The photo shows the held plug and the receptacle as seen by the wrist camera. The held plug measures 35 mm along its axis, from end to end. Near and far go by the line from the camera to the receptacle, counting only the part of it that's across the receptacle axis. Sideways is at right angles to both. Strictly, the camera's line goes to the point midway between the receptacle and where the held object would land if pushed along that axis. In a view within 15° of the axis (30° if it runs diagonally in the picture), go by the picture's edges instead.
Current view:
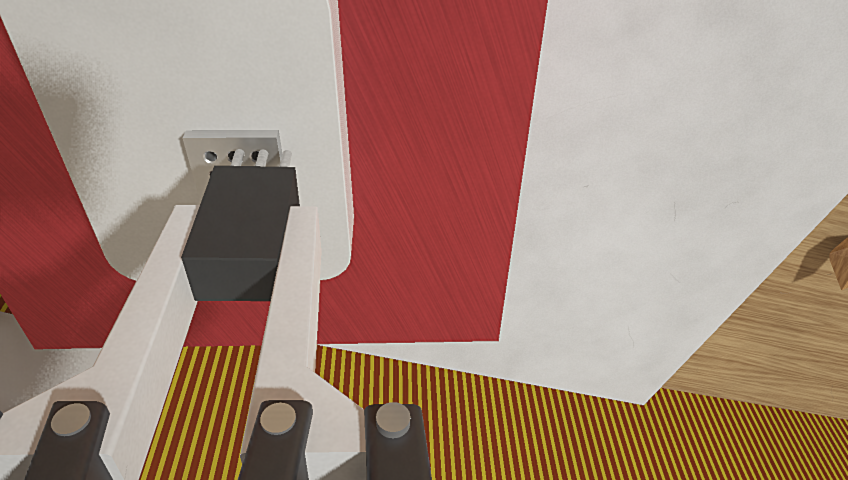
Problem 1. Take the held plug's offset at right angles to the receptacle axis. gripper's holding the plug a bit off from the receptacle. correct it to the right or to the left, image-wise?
to the left
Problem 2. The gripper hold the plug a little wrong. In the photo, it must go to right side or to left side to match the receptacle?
Left side
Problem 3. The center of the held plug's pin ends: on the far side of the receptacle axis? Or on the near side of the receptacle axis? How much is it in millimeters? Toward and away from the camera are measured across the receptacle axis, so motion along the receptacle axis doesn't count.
5.0 mm to the near side
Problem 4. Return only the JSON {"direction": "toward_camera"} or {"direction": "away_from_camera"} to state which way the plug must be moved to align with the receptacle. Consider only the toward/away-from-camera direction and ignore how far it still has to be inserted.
{"direction": "away_from_camera"}
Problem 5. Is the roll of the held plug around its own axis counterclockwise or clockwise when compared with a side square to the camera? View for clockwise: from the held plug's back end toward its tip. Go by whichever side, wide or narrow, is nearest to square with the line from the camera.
counterclockwise
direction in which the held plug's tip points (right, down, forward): [-0.03, -0.68, 0.73]
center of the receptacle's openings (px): [235, 166]
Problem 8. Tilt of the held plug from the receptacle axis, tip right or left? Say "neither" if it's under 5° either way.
neither
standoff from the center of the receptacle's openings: 2.1 mm
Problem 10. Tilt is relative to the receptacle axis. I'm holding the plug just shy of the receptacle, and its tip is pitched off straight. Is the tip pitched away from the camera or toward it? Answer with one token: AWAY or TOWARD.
TOWARD
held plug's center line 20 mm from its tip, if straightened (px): [249, 220]
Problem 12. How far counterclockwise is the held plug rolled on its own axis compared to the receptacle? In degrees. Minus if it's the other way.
-2
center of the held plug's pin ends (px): [265, 162]
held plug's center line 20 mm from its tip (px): [249, 223]
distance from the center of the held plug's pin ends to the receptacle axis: 7.6 mm
